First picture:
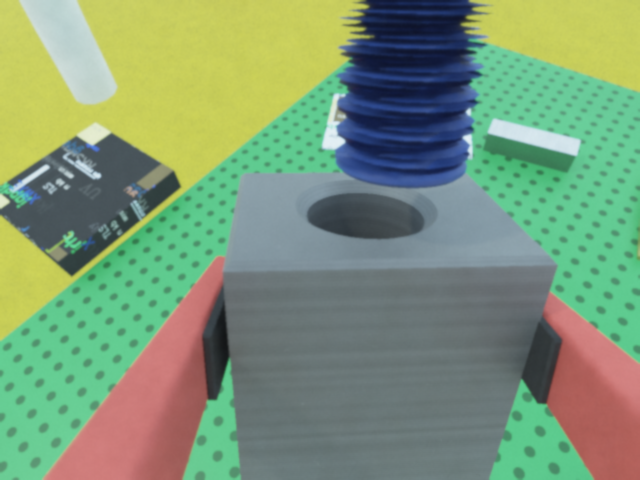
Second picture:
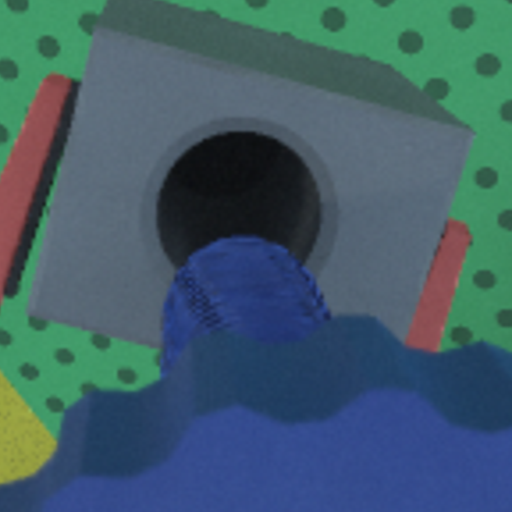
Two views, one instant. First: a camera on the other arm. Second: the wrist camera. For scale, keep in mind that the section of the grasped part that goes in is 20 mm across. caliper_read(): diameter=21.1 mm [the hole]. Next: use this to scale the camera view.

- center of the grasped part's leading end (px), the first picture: (399, 166)
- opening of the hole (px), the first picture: (365, 205)
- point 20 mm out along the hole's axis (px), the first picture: (375, 89)
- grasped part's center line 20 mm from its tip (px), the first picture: (414, 18)
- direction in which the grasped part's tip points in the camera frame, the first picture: [-0.02, 0.89, 0.46]
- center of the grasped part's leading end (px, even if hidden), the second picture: (242, 315)
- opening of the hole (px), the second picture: (239, 218)
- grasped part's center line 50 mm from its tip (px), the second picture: (266, 432)
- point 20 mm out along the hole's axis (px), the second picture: (247, 251)
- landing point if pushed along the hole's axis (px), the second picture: (238, 295)
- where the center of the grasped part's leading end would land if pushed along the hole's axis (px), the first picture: (392, 229)

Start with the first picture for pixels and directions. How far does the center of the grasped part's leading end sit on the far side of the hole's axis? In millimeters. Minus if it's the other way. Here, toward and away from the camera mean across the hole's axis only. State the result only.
-9

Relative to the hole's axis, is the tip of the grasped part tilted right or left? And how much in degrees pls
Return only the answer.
right, 1°

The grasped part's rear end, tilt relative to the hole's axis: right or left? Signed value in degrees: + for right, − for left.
-1

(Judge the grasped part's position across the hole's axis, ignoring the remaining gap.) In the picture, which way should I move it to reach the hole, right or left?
left

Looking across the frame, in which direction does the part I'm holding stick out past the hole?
To the right.

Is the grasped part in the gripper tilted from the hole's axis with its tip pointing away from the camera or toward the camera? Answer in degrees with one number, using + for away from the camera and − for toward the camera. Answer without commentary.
-1

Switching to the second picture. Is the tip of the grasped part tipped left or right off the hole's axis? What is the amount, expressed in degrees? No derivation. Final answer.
0°
